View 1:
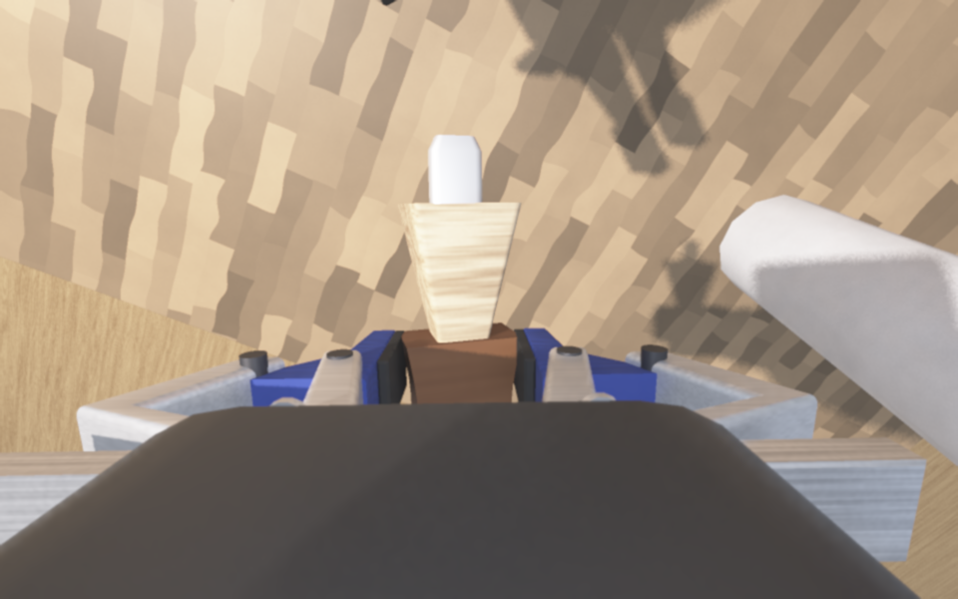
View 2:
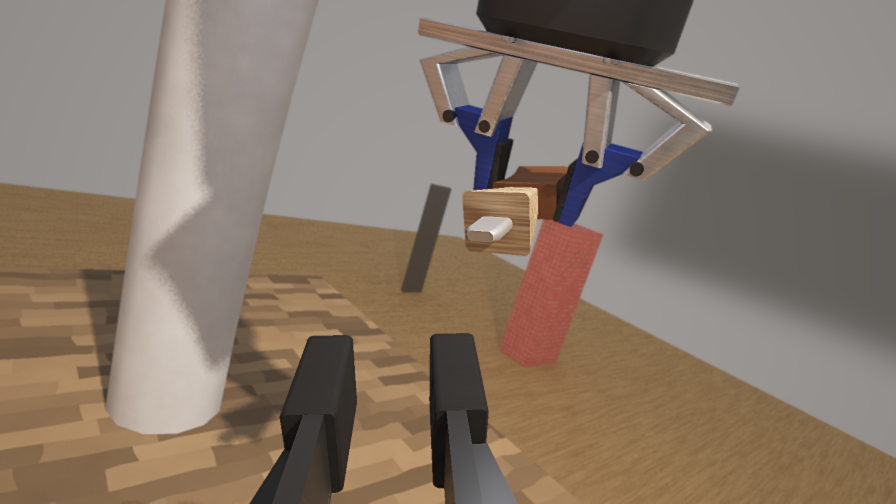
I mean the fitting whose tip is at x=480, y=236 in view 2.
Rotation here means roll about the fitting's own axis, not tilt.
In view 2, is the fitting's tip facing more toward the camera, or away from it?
toward

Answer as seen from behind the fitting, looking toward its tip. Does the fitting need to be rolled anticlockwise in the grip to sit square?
yes
